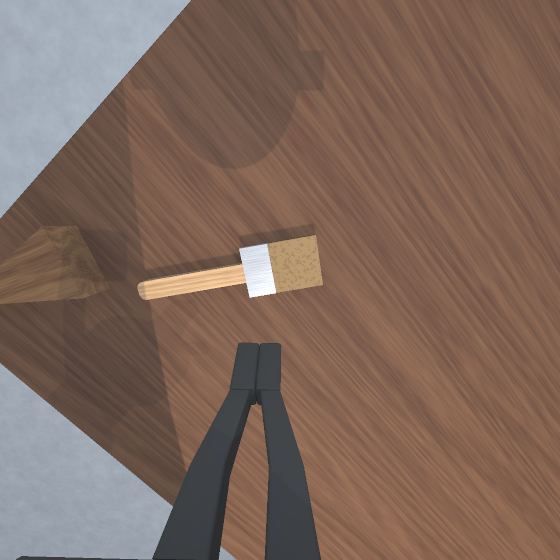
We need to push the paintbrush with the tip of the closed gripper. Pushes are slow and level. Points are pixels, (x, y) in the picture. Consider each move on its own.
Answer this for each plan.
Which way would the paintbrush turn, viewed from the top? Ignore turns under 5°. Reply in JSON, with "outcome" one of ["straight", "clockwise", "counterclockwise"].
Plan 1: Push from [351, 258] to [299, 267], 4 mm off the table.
{"outcome": "straight"}
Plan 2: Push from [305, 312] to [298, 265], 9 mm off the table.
{"outcome": "counterclockwise"}
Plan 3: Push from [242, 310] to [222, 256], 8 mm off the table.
{"outcome": "clockwise"}
